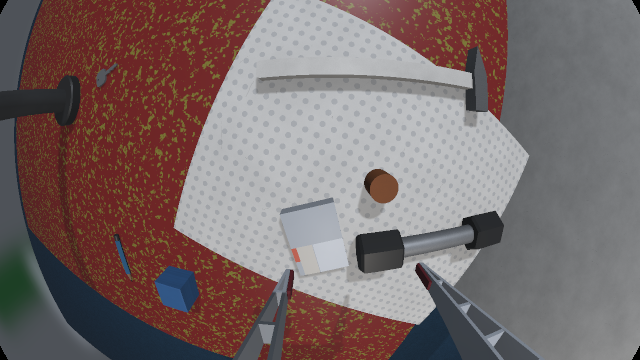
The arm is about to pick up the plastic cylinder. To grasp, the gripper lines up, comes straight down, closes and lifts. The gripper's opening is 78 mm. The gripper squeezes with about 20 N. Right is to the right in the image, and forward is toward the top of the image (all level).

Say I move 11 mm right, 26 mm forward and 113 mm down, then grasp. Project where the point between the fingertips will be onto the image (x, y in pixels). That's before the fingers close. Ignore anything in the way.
(351, 184)

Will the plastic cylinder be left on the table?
Yes.

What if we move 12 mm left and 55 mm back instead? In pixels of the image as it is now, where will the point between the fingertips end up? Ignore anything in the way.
(334, 328)

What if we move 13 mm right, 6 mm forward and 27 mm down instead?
(370, 242)

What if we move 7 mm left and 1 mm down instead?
(346, 271)

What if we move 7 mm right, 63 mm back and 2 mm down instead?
(358, 331)
